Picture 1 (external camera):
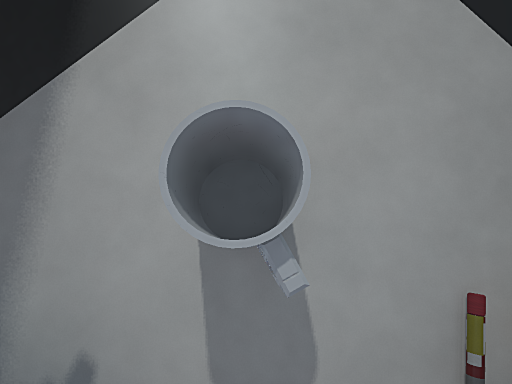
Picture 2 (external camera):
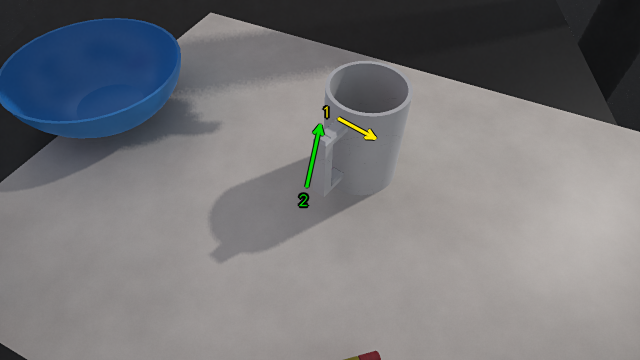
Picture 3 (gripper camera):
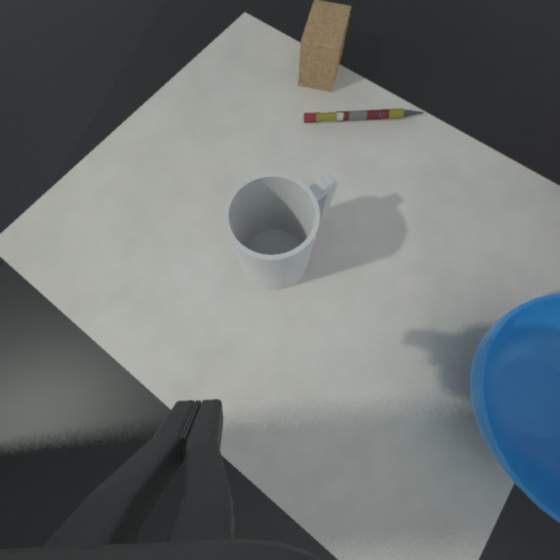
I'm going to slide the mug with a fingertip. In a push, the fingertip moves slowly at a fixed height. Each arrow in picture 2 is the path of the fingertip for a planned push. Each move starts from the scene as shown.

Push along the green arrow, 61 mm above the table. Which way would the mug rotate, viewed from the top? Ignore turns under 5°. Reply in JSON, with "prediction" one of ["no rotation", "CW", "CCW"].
{"prediction": "CW"}

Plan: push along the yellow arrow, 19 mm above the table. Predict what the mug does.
It slides, and turns clockwise by about 30° (seen from above).
